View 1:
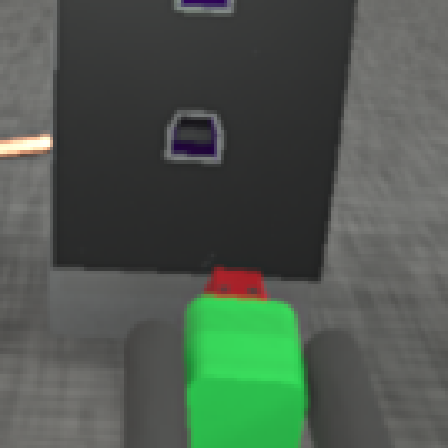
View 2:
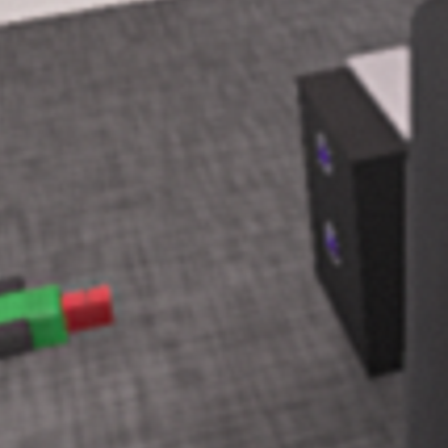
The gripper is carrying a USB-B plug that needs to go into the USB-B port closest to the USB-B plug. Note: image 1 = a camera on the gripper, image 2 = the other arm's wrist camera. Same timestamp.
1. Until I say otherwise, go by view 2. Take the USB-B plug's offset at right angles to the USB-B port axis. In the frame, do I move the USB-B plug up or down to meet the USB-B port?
up

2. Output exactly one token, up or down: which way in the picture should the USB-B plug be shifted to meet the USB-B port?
up

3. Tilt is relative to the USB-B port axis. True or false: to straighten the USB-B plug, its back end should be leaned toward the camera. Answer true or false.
true

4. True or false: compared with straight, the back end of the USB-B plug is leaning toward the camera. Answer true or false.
false
